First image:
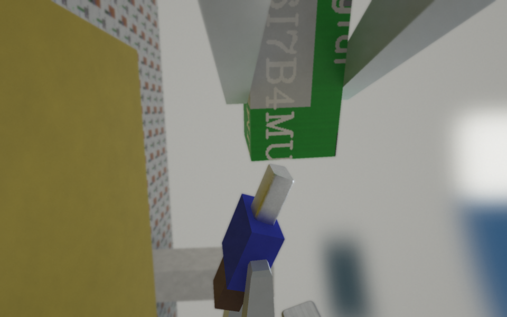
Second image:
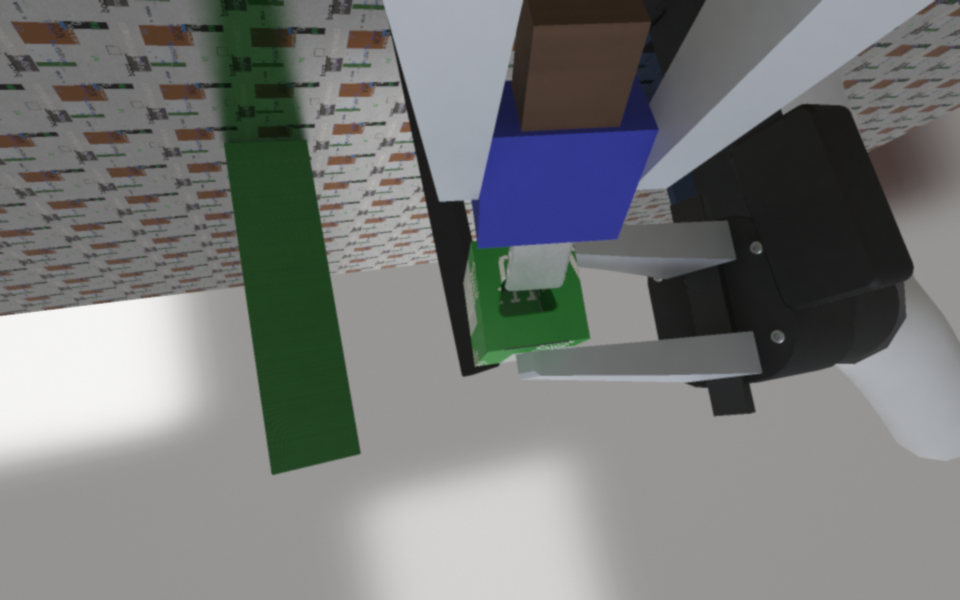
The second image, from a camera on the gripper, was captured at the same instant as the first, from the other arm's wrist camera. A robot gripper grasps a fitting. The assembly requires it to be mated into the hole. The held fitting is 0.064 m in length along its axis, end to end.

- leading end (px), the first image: (280, 170)
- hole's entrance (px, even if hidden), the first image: (287, 143)
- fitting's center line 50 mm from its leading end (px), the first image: (236, 271)
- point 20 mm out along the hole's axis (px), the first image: (286, 191)
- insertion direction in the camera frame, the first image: [-0.01, -0.92, -0.40]
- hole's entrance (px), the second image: (526, 294)
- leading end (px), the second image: (531, 275)
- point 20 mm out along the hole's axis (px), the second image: (540, 276)
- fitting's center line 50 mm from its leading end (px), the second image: (567, 88)
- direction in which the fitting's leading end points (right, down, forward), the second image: [-0.03, 0.54, 0.84]
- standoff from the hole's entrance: 11.0 mm
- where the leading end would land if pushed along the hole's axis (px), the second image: (524, 285)
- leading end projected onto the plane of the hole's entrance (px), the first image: (281, 143)
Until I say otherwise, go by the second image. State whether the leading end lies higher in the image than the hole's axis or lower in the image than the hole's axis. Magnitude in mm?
higher, 2.2 mm
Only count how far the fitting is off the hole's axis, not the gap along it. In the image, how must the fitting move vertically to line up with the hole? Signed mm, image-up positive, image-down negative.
-2.2 mm
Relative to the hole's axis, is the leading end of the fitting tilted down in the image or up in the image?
down
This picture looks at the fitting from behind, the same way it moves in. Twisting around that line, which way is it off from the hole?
Clockwise.
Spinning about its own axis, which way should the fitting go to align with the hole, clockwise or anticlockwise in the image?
It should go anticlockwise.
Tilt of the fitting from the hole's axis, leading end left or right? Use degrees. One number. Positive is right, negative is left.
2
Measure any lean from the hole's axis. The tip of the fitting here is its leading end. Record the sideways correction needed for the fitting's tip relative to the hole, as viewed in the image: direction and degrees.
Left, 2°
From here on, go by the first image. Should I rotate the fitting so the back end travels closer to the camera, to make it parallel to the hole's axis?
no
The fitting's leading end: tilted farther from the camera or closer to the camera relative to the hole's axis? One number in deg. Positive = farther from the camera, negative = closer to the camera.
6
